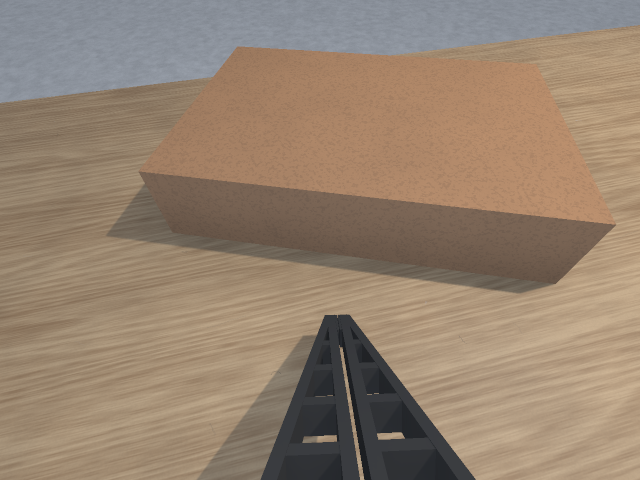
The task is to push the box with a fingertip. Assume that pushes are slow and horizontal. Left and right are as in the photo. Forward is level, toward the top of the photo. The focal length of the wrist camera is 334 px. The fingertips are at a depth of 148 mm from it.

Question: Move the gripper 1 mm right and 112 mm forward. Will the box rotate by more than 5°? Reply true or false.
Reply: true

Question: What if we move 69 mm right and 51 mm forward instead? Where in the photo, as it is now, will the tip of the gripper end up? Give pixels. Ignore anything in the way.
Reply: (461, 234)
